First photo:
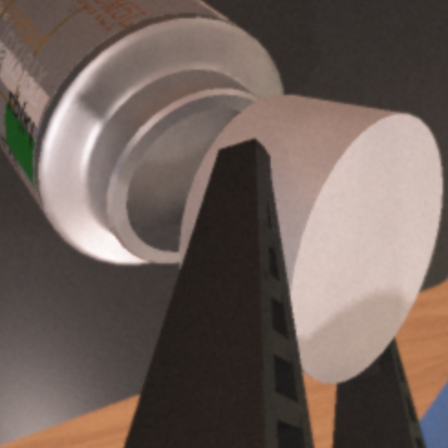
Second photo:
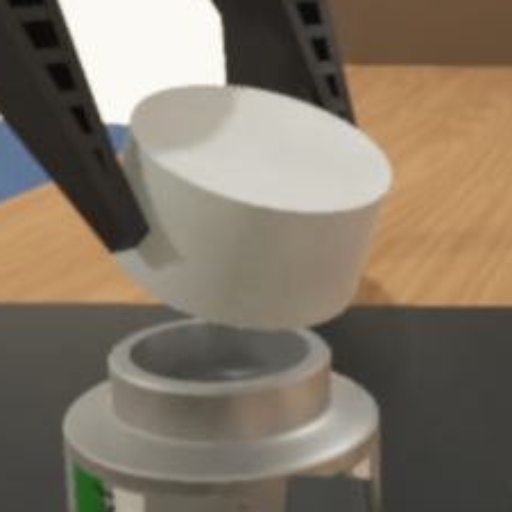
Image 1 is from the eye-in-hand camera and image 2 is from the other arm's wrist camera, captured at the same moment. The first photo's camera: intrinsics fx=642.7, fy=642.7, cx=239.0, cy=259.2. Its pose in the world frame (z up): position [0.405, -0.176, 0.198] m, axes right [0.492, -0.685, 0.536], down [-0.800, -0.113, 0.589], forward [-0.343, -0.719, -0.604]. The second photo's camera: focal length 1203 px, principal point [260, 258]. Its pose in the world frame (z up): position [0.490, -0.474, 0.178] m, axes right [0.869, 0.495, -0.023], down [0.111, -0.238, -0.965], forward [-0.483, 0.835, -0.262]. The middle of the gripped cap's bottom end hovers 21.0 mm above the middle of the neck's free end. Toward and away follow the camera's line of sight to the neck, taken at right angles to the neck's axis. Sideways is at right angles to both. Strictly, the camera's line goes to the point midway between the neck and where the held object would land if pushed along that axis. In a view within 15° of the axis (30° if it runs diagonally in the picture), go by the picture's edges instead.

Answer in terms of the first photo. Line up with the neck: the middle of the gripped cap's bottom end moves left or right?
Left

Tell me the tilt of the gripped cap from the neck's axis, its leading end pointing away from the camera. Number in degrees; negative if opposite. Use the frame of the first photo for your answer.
2

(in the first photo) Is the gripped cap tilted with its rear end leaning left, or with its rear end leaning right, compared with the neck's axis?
Right

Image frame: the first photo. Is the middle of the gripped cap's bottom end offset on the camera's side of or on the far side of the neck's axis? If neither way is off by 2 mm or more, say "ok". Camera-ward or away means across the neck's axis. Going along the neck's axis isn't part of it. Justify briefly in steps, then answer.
The first photo: leading end at [268, 219], neck at [202, 184]
The second photo: leading end at [232, 256], neck at [219, 349]
Let g be the gap along the axis, d the offset away from the first photo's camera, and s the offset to the right in the first photo
s ≈ 4.9 mm
In the first photo it looks 14.7 mm out along the axis: 0.72 g + 0.7 d - 0.02 s = 14.7
In the second photo it looks 18.5 mm out along the axis: 0.94 g - 0.2 d - 0.27 s = 18.5
Solving: g = 21.0 mm, d = -0.5 mm
Final answer: ok
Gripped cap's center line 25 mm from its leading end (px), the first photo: [372, 253]
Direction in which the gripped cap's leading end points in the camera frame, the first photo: [-0.74, -0.29, 0.61]
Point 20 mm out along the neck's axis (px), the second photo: [216, 256]
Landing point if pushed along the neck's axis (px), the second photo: [235, 355]
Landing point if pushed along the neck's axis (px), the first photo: [216, 168]
